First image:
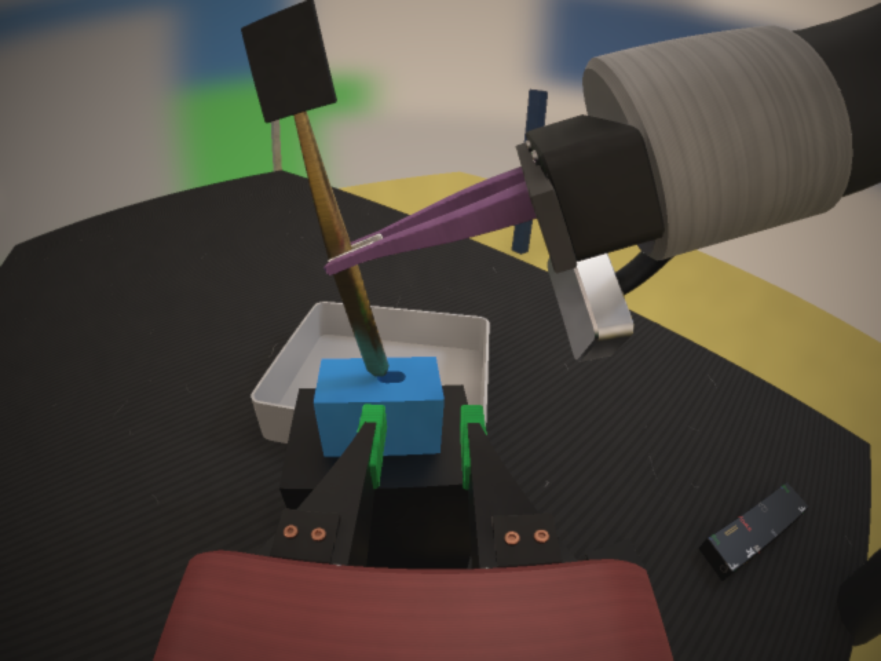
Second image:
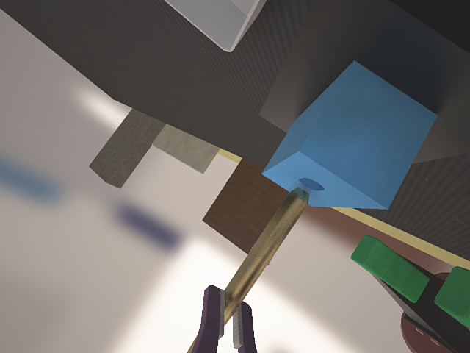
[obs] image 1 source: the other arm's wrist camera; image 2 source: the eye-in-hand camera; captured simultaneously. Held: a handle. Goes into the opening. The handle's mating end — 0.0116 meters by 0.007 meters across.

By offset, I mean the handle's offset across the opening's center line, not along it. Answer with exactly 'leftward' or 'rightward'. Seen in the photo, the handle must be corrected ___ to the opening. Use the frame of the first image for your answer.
rightward
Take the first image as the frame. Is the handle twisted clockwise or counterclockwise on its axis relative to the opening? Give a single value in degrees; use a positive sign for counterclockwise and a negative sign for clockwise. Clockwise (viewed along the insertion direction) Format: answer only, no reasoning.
-17.6
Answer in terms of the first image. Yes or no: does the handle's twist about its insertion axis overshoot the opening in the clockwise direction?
Yes
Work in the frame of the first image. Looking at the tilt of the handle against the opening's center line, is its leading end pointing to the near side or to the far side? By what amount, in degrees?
0.6° to the far side
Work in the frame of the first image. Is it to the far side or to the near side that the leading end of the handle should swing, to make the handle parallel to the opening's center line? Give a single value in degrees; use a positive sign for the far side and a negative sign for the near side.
-0.6
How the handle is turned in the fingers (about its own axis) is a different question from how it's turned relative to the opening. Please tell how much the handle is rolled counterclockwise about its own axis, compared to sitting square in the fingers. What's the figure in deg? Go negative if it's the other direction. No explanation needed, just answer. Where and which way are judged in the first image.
-3.3
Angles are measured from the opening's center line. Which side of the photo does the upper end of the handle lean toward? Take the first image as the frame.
The left.
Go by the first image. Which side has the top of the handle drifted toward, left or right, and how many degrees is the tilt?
Left, 13.2°
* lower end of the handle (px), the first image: (379, 373)
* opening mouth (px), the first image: (391, 377)
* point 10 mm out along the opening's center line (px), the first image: (391, 360)
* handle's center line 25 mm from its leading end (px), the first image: (365, 331)
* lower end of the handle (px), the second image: (303, 190)
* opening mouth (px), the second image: (311, 184)
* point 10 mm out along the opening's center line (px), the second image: (298, 205)
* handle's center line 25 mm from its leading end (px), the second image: (272, 237)
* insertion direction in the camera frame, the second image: [0.54, -0.83, 0.14]
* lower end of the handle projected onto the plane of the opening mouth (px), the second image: (306, 185)
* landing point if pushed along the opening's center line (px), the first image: (380, 377)
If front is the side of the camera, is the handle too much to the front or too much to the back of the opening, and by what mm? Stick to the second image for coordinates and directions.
Too much to the back, 5.3 mm.
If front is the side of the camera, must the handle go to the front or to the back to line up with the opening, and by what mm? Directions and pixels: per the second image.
To the front, 5.3 mm.
